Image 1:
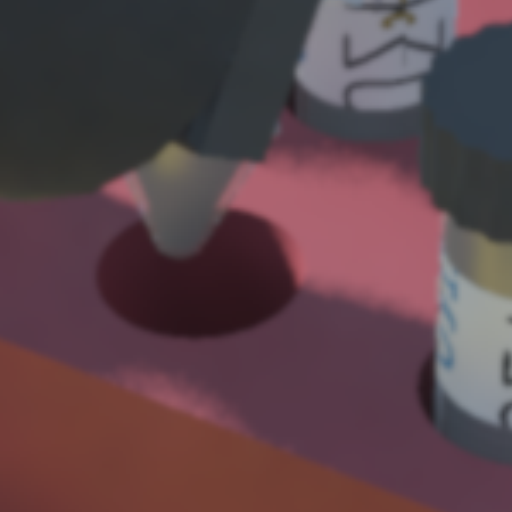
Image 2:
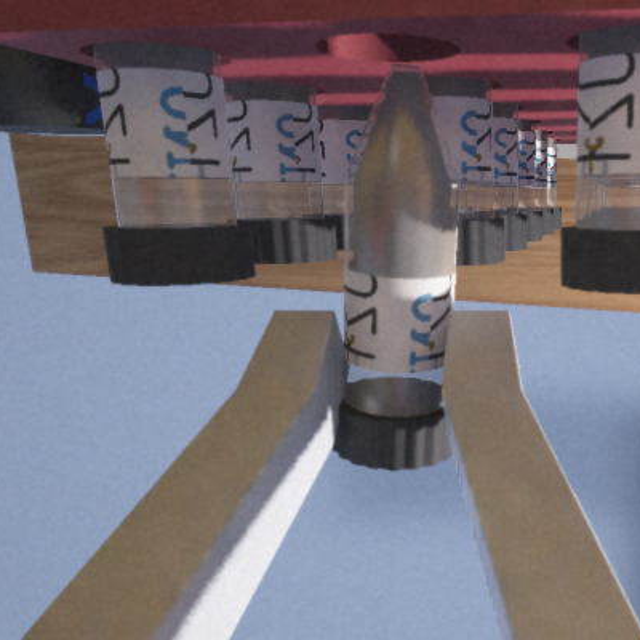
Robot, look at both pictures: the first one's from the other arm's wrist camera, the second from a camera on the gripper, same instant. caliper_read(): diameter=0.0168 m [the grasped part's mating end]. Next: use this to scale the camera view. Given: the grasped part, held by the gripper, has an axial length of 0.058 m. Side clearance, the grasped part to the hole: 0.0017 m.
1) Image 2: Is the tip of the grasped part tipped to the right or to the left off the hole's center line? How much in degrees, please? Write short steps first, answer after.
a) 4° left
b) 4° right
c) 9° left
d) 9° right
Tip at (406, 66)
50 mm back along its center line: (396, 397)
If it were straight, that would be at (419, 405)
The difference has a component of 22.7 px to the left
At about 6.25 px/mm, that's 22.7 / 6.25 = 3.6 mm
Its tail end leans asin(3.6 / 50) = 4° that way, so its tip points to the right
Answer: b

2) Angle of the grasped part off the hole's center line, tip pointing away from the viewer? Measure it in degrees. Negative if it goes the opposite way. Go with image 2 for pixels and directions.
-5

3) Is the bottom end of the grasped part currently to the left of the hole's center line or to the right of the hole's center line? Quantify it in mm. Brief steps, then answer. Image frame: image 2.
Tip at (406, 66), hole at (389, 49)
Gap along the axis ≈ 2.2 mm
Pushed straight in, it lands at (405, 48)
Its miss has a component of 16.7 px to the right
Scale that way ≈ 7.21 px/mm
Offset = 16.7 / 7.21 = 2.3 mm
Answer: right, 2.3 mm

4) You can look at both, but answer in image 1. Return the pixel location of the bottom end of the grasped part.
(178, 243)

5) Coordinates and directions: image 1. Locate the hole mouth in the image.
(200, 269)

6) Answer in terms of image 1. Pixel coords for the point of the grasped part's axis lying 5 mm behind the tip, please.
(181, 202)

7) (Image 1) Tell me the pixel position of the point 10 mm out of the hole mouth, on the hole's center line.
(194, 186)

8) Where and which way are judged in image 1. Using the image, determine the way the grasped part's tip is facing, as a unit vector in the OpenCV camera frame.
[-0.09, 0.72, 0.69]

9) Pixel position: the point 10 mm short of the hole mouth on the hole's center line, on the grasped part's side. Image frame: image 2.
(392, 124)

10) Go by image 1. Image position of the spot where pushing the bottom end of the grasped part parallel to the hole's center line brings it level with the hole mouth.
(180, 261)

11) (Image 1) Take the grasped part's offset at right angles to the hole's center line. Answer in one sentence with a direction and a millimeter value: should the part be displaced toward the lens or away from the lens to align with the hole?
It should be displaced 1.5 mm toward the lens.

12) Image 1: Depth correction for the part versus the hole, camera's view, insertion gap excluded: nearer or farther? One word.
nearer
